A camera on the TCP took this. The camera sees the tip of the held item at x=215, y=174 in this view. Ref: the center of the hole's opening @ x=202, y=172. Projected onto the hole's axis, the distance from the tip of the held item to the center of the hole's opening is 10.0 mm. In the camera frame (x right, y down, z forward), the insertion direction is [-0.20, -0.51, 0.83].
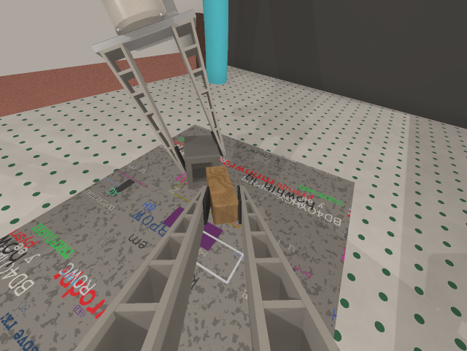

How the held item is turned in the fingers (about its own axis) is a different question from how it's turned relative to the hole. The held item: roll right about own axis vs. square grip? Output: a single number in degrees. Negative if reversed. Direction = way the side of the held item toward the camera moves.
+1.2
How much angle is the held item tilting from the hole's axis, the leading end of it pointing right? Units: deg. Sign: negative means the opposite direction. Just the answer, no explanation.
0.0
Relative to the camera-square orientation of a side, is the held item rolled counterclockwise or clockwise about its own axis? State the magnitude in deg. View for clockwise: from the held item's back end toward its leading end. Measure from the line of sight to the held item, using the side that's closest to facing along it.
clockwise, 10.3°
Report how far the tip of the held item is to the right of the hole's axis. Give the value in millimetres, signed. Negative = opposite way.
+11.4
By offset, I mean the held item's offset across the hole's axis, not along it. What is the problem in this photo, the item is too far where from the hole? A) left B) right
B
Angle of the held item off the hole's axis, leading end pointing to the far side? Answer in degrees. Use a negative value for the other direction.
0.0
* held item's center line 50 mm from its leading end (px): x=225, y=211
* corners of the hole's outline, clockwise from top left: x=190, y=163, x=212, y=162, x=213, y=180, x=192, y=182
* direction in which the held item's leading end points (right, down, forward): [-0.20, -0.51, 0.83]
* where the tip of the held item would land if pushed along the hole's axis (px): x=214, y=168
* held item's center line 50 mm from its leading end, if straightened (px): x=225, y=211
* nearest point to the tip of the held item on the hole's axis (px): x=203, y=178
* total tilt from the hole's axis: 0.0°
